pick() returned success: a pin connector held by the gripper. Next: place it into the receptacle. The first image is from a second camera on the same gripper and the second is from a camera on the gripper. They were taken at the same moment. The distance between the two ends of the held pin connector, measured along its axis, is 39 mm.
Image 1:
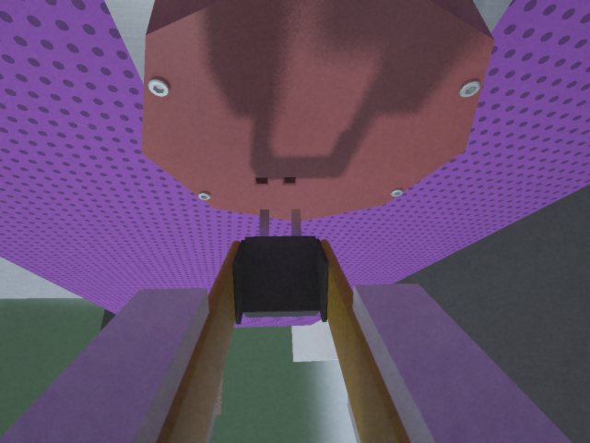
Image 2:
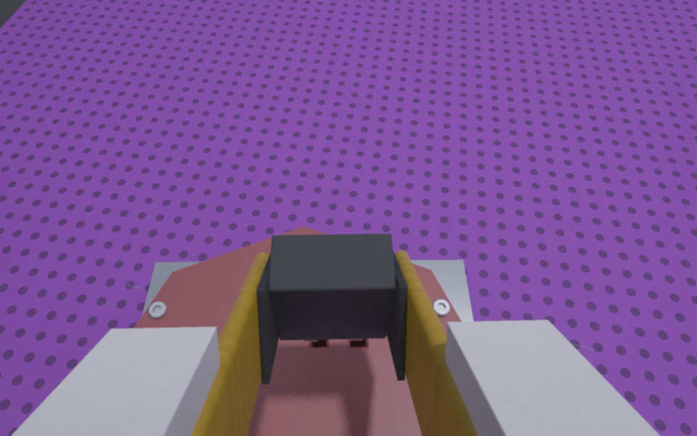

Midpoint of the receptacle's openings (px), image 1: [276, 181]
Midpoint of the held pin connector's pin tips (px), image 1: [280, 211]
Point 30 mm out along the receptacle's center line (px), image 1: [278, 246]
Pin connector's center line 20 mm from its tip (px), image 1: [280, 261]
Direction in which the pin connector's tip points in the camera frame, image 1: [-0.03, -0.91, 0.41]
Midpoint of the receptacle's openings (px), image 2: [338, 338]
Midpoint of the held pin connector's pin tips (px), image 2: [333, 334]
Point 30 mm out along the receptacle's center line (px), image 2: [336, 296]
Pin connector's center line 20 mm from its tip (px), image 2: [332, 301]
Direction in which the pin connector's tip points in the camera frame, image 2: [-0.02, 0.59, 0.81]
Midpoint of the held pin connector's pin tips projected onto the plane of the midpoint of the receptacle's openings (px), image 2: [334, 355]
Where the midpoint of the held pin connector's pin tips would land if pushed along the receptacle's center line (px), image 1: [278, 174]

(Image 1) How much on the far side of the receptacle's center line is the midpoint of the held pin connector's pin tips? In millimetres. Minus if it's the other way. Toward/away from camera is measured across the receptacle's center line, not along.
-5

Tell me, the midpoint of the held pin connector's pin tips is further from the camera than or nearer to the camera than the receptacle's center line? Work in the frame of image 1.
Nearer

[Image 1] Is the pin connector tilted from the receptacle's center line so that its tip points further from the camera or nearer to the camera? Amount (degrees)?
2° nearer

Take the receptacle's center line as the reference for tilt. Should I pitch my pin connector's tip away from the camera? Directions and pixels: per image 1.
Yes.

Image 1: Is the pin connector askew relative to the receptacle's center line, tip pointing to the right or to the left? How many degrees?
1° right

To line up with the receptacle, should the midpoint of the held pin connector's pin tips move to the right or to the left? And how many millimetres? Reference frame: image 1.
1 mm left

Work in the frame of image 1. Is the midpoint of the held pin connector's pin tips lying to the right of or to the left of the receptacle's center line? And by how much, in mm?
1 mm right
